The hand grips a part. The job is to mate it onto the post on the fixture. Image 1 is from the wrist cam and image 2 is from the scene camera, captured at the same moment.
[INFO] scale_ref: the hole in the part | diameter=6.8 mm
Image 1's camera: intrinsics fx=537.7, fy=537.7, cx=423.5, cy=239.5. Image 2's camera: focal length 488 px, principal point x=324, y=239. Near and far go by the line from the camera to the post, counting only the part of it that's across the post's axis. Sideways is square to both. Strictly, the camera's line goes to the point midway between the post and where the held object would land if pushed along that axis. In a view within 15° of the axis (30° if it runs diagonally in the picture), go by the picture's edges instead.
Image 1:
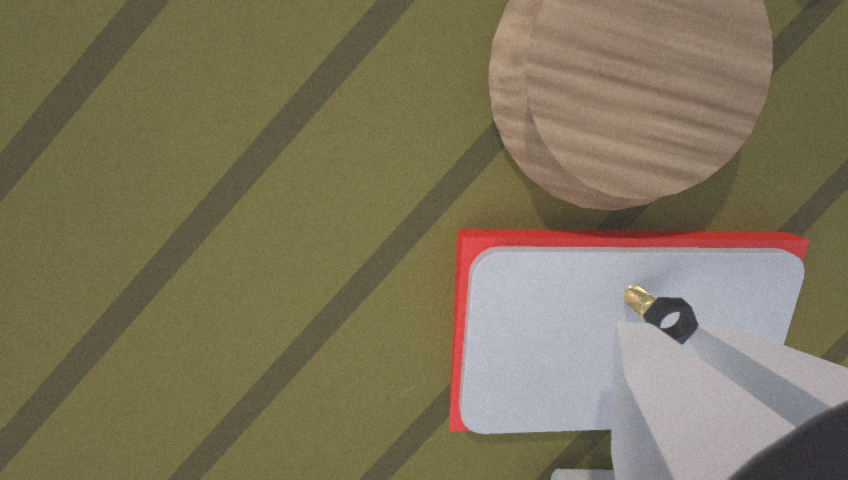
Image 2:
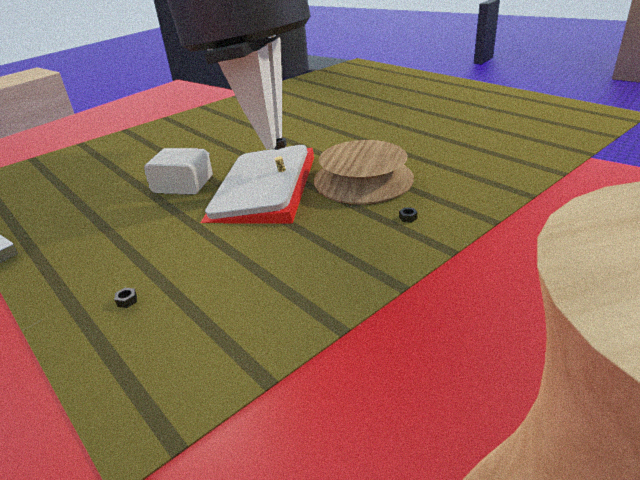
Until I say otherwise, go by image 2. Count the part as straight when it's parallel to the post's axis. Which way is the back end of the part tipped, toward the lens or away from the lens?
Away from the lens
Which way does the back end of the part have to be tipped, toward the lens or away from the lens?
Toward the lens
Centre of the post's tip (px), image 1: x=652, y=311
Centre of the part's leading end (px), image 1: x=665, y=315
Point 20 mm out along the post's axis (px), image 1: x=699, y=354
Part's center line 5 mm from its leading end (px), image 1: x=675, y=325
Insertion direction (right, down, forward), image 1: [-0.11, -0.33, 0.94]
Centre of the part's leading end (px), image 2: x=279, y=147
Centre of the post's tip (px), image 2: x=278, y=157
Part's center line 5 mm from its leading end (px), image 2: x=277, y=140
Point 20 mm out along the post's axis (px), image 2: x=270, y=130
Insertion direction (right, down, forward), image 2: [0.21, 0.82, 0.53]
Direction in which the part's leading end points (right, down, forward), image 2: [0.19, 0.87, 0.46]
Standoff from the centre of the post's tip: 7 mm
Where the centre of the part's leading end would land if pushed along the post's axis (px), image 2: x=282, y=156
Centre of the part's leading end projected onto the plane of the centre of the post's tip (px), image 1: x=650, y=302
